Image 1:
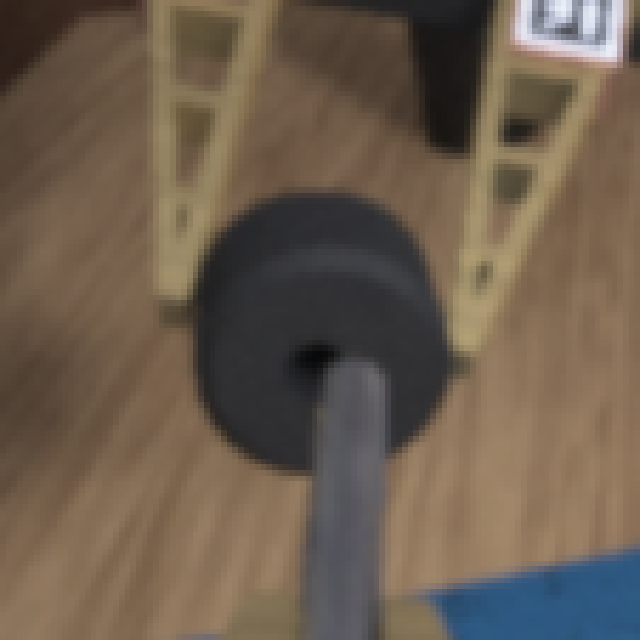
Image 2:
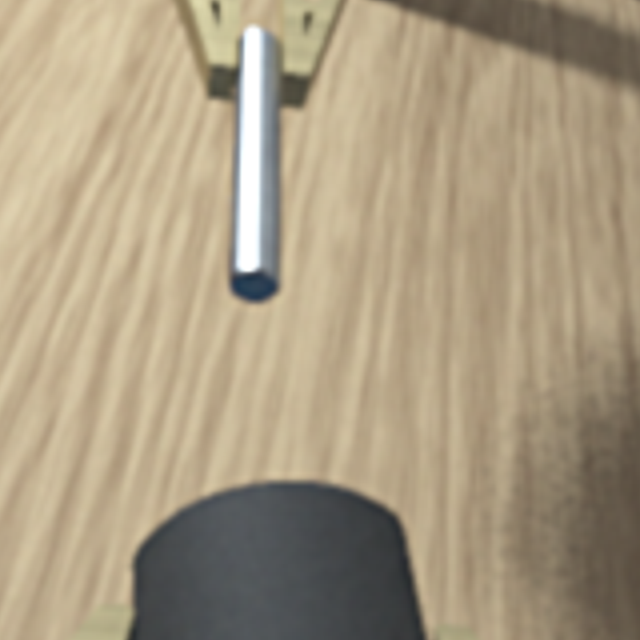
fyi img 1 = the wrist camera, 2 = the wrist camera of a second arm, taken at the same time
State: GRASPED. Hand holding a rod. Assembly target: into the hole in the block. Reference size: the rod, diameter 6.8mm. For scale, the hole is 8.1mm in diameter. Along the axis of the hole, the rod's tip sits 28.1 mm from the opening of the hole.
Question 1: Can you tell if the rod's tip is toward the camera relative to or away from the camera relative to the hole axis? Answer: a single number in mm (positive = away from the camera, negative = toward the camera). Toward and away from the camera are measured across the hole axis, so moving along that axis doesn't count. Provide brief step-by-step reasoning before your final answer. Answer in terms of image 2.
Image 2: tip at (254, 288), hole at (278, 540)
Image 1: tip at (353, 387), hole at (316, 372)
Let g be the gap along the axis, d the offset away from image 2's camera, and s the offset to the right in image 2
s ≈ 1.1 mm
In image 2 it looks 31.0 mm out along the axis: 0.89 g - 0.46 d = 31.0
In image 1 it looks 2.0 mm out along the axis: 0.47 g + 0.83 d - 0.31 s = 2.0
Solving: g = 28.1 mm, d = -13.1 mm
So: -13.1

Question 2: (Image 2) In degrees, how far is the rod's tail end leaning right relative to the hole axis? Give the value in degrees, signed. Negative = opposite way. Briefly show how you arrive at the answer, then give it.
Tip at (254, 288)
30 mm back along its center line: (257, 128)
If it were straight, that would be at (233, 127)
The difference has a component of 24.3 px right
At about 7.13 px/mm, that's 24.3 / 7.13 = 3.4 mm
Its tail end leans asin(3.4 / 30) = 7° that way, so its tip points left
So: 7
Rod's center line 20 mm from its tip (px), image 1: (347, 490)
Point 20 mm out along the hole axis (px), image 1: (328, 456)
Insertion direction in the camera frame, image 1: [-0.14, -0.42, 0.90]
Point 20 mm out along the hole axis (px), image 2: (261, 402)
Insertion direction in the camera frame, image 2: [0.14, 0.79, -0.60]
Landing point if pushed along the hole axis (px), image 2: (280, 482)
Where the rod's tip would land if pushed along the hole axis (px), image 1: (333, 275)
